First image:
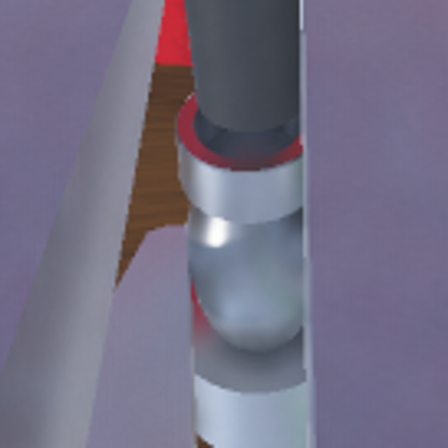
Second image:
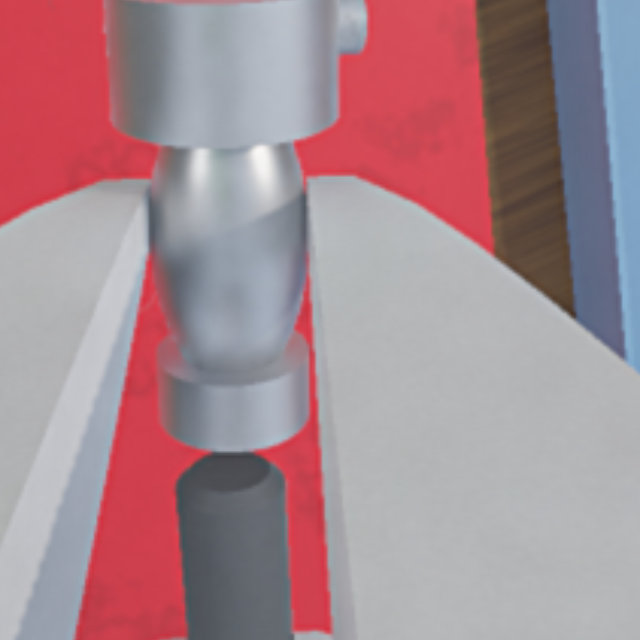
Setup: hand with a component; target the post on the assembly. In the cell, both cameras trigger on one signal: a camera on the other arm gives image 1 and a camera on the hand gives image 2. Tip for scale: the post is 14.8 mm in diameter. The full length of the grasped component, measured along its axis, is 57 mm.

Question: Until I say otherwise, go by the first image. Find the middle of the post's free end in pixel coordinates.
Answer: (253, 103)

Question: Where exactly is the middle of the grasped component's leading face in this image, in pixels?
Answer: (248, 120)

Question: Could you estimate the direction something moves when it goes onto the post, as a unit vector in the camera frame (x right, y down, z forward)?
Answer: [-0.05, -0.81, -0.59]

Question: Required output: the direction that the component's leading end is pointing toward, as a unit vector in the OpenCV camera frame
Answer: [-0.02, -0.82, -0.58]

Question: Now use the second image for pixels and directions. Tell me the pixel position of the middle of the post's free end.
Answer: (229, 470)

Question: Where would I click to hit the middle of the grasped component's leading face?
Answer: (234, 413)

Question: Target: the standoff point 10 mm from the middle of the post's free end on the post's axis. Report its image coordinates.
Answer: (225, 402)

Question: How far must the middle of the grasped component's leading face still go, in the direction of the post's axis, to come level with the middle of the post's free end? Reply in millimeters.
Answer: 6.4 mm

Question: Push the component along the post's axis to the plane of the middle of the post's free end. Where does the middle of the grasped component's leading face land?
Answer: (237, 455)

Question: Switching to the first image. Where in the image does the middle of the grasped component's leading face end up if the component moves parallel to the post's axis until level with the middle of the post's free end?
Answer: (245, 85)

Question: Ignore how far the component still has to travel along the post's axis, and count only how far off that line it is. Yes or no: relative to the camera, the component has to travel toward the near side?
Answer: Yes

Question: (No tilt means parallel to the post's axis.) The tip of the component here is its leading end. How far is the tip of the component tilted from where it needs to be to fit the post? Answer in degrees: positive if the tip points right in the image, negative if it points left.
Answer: +2°

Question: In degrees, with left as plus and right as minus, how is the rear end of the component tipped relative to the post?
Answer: +2°
